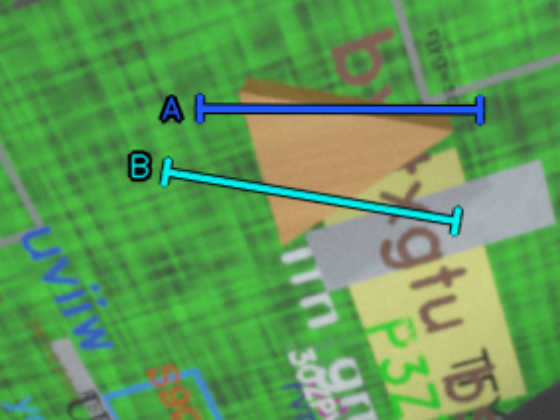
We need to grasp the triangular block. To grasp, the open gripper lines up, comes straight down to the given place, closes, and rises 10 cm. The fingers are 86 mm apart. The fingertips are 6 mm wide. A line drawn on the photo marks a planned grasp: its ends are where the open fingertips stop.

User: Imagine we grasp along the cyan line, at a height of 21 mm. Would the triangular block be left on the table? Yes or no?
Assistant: Yes
